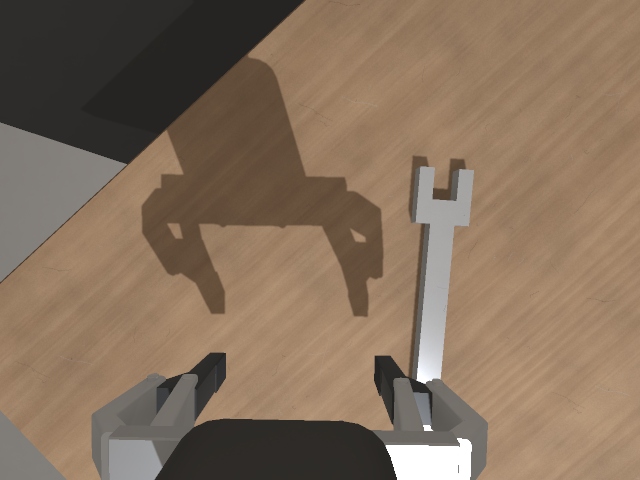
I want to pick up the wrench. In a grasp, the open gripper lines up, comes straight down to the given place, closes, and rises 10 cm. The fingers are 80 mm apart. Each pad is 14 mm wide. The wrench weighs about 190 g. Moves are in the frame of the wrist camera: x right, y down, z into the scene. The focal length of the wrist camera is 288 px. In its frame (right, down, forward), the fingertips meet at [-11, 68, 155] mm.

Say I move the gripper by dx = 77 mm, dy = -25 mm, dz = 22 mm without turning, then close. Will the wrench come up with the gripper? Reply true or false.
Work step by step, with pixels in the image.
Open fingertips: [363, 309] and [493, 311]
Their height above the table: 6 mm
Way in: clear.
The fingers overlap it by 3 mm from their tips.
Width at the pads: 14 mm
Once gripped, the pads press on it head-on.
Weight: about 190 g
Center of mass: [432, 298], 7 mm horizontally from the middle of where it's gripped
The pads can hold that.
Answer: true

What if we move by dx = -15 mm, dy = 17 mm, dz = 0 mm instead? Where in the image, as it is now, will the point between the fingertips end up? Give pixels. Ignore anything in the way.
[271, 398]

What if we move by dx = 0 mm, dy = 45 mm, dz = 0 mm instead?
[300, 450]

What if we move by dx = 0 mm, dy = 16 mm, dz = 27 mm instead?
[303, 372]
